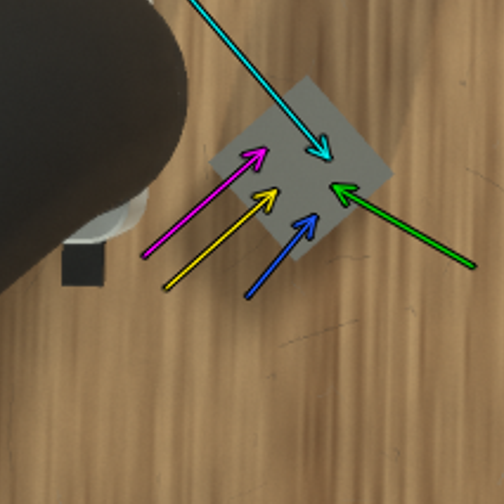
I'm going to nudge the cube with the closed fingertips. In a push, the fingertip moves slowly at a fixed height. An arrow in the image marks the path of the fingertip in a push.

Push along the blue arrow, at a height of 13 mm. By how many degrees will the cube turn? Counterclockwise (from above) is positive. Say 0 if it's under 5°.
34
